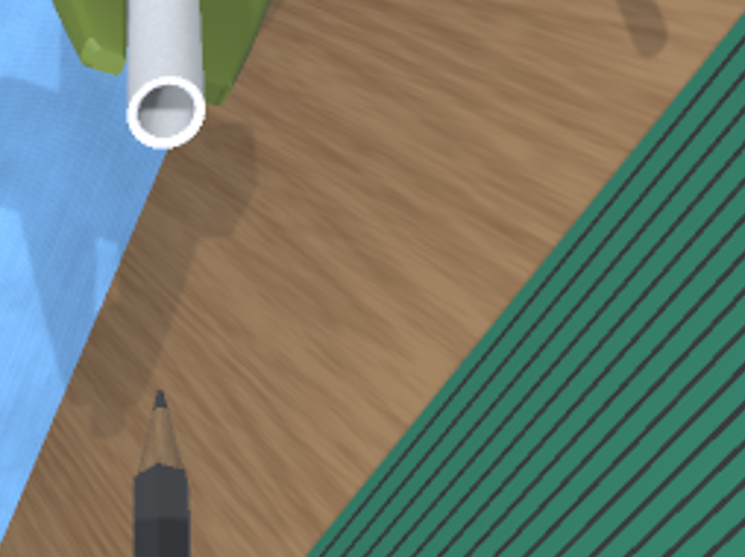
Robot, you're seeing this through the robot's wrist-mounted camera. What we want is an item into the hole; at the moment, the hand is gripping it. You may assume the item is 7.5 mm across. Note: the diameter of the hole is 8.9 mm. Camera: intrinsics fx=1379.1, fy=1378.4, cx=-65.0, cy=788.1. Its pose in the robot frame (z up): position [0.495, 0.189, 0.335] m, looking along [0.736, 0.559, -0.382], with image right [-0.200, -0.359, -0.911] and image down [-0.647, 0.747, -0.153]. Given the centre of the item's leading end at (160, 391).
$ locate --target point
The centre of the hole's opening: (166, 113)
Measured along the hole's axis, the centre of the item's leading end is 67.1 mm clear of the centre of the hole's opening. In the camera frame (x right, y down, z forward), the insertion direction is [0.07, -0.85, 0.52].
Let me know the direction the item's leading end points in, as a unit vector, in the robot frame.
[0.92, -0.37, -0.14]

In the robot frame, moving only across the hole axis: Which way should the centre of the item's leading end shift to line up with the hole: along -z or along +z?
-z

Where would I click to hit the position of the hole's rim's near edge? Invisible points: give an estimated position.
(165, 86)

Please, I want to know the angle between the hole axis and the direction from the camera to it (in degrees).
32°

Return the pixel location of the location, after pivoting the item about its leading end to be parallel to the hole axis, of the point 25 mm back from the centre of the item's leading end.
(162, 535)

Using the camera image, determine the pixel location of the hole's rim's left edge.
(137, 116)

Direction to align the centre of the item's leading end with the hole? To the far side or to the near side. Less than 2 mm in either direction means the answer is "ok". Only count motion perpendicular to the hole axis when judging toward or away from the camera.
far side

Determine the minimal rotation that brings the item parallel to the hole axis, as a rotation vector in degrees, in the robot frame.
[0, 0, 0]

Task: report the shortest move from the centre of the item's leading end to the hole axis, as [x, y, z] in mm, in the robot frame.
[0.4, 2.2, -3.4]

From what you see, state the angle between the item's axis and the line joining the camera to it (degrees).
42°

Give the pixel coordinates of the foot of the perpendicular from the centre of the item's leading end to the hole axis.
(173, 412)
